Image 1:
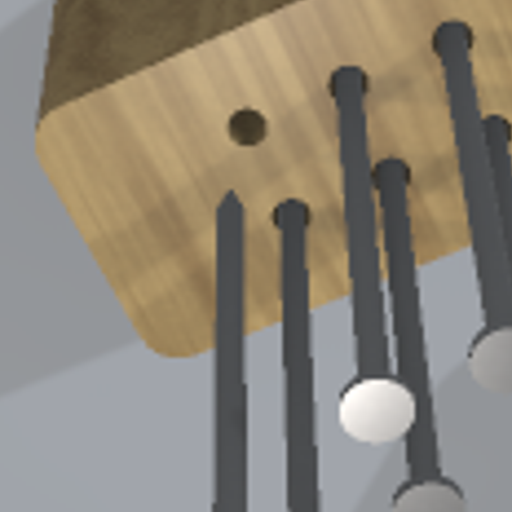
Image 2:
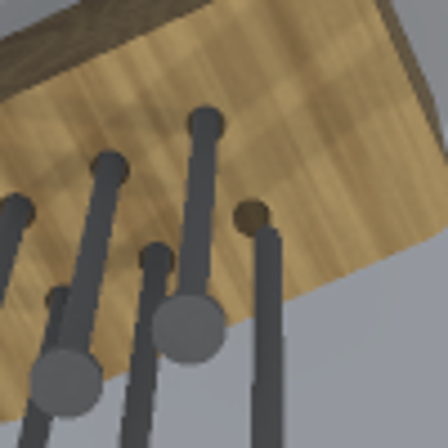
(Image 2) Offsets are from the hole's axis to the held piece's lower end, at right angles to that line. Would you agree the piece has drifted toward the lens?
Yes
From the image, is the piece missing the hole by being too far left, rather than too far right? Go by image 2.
No
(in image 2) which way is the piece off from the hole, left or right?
right
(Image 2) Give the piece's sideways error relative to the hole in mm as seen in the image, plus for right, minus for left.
+1.3 mm
